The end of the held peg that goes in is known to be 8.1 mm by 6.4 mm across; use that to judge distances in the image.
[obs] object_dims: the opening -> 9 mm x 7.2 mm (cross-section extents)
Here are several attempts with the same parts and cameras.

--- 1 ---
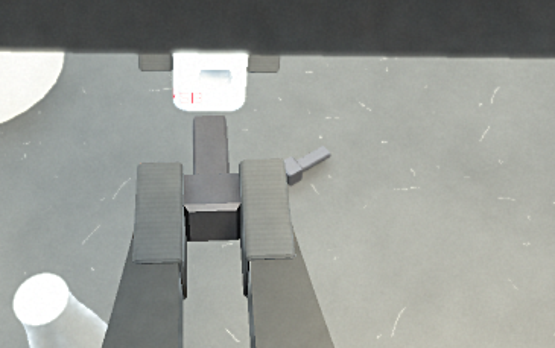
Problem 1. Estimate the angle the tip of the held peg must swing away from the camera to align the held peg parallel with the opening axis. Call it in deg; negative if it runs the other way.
0

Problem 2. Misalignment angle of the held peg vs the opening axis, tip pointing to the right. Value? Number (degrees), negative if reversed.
0
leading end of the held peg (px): [209, 123]
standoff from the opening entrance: 18 mm

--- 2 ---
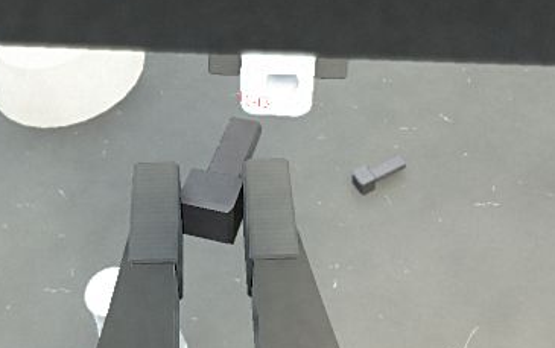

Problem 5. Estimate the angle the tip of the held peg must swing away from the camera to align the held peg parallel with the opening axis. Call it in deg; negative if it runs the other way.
-1

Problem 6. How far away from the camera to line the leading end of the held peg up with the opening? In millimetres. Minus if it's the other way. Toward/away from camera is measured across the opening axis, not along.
+2

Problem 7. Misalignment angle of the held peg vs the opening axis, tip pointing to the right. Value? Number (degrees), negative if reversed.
+12
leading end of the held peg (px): [245, 126]
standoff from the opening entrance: 20 mm

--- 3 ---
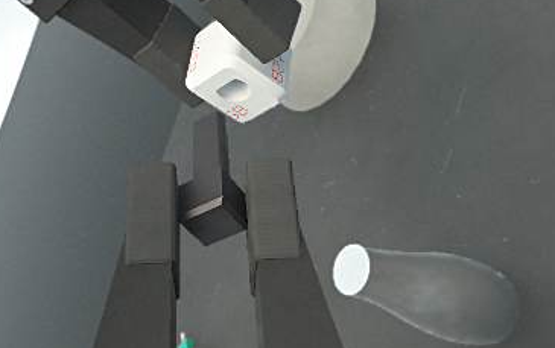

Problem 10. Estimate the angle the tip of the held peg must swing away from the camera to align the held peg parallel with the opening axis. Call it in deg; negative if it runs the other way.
-14

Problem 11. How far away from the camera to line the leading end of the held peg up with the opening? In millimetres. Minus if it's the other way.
0

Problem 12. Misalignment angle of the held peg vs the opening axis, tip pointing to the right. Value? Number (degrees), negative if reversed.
-8
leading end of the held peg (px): [209, 123]
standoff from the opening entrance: 11 mm

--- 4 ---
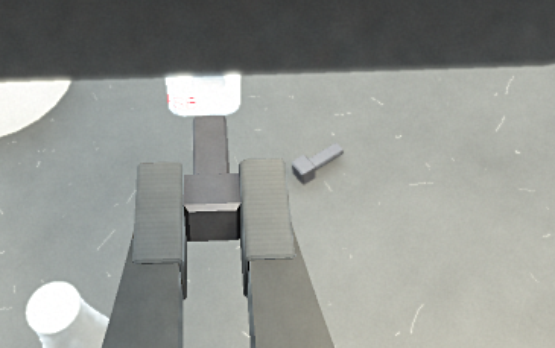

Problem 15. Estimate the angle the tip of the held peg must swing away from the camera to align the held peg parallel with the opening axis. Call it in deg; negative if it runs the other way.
0

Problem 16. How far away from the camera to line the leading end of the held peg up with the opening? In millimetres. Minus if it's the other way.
0

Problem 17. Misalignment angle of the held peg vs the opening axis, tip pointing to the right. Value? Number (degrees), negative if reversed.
0
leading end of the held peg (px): [209, 123]
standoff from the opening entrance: 16 mm

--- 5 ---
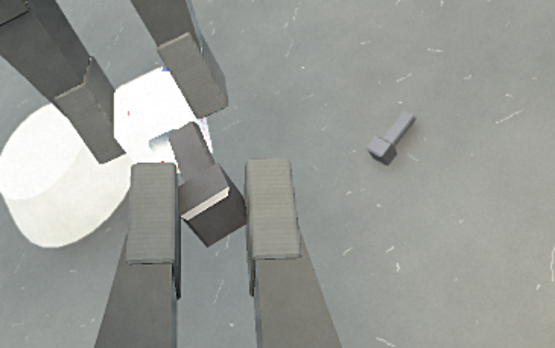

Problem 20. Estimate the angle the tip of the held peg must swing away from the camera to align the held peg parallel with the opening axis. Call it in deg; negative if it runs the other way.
-3

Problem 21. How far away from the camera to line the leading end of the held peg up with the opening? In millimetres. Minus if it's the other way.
+4

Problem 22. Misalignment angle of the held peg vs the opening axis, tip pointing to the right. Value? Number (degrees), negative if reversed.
-8
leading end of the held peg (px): [184, 134]
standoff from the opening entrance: 3 mm

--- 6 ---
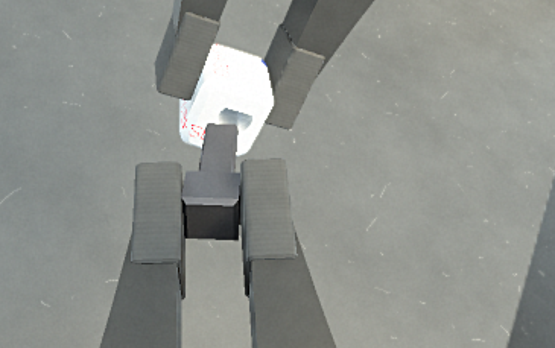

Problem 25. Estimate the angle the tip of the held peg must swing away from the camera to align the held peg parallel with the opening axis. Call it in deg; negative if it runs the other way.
-5

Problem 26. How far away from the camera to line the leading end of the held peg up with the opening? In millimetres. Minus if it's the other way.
+2

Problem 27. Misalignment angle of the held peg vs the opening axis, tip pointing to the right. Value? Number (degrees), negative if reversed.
+7
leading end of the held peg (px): [221, 131]
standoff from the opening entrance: 6 mm

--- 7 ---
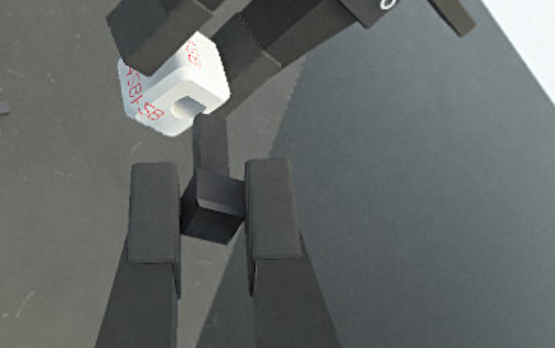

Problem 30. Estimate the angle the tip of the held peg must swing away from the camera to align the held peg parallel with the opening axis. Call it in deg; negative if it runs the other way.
-14

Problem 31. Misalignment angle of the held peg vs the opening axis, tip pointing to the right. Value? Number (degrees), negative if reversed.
+9
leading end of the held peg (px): [209, 123]
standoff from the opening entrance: 6 mm
